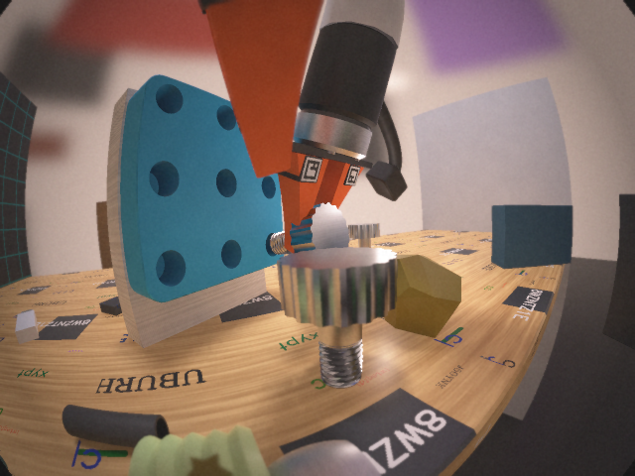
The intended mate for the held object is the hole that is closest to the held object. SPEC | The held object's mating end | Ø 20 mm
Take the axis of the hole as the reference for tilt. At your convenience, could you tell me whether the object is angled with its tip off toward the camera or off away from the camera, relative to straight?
Away
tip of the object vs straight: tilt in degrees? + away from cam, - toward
+14°
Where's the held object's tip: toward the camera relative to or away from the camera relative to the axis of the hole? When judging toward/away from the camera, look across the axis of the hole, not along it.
away
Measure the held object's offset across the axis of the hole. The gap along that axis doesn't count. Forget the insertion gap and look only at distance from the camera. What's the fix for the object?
Move it toward the camera.
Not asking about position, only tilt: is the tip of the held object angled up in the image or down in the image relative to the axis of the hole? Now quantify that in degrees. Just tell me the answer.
down, 6 degrees
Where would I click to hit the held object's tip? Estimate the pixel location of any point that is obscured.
[277, 243]
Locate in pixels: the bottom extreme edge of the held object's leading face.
[278, 254]
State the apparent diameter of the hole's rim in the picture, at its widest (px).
23 px
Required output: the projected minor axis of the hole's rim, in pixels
14 px
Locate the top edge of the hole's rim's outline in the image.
[272, 233]
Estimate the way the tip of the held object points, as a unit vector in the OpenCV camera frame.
[-0.77, 0.13, 0.62]
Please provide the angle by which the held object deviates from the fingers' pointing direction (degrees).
58 degrees
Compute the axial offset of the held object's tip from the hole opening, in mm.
3.6 mm
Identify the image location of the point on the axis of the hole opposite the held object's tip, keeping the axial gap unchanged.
[276, 244]
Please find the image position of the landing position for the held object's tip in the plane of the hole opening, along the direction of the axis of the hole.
[274, 243]
